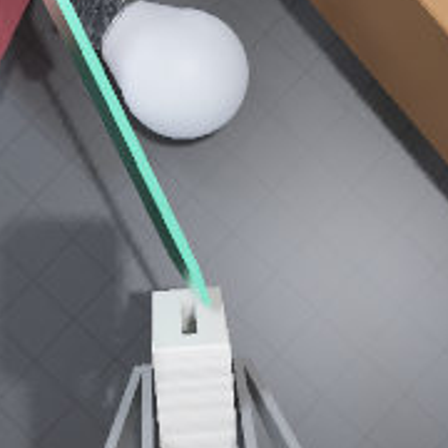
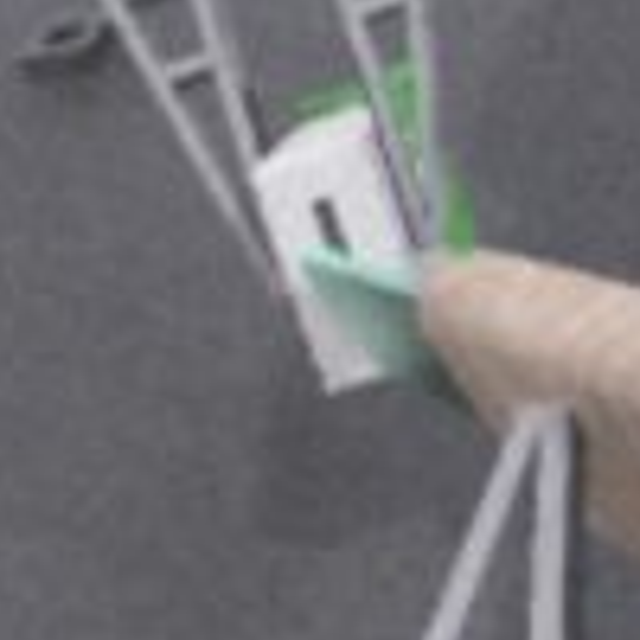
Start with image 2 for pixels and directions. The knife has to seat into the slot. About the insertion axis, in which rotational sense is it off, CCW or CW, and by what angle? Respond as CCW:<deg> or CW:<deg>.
CCW:15

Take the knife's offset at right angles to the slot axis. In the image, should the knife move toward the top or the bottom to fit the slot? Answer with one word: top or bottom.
top

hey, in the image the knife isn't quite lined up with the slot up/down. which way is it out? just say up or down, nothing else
down

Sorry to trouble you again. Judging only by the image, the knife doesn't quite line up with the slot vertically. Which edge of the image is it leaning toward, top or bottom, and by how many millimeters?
Bottom, 3.5 mm

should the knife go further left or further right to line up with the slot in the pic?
further right

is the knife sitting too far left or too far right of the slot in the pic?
too far left

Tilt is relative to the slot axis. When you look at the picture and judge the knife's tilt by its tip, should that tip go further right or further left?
The tip should go further right.

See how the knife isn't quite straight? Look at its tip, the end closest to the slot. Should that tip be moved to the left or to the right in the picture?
Right

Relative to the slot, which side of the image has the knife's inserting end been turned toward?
Left

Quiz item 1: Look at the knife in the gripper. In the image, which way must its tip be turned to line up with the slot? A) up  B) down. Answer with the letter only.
A

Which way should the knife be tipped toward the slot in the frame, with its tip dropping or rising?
rising

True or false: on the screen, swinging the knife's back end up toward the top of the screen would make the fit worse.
True
